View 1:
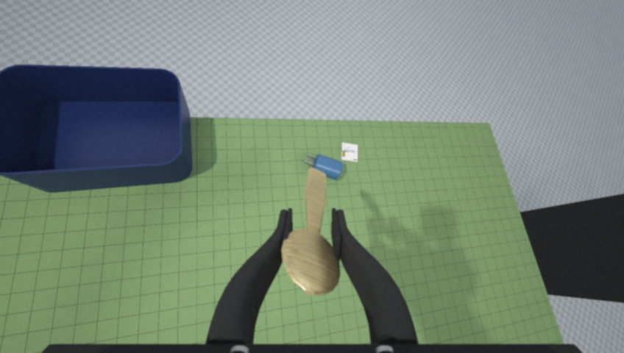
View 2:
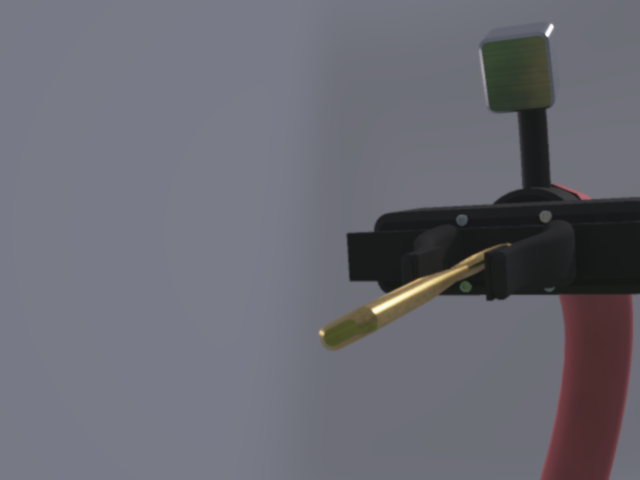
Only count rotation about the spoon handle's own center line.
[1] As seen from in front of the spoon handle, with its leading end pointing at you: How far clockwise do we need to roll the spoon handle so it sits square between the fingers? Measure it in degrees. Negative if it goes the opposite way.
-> +25
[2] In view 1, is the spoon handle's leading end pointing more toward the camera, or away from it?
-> away
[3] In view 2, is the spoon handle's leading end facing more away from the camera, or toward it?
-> toward
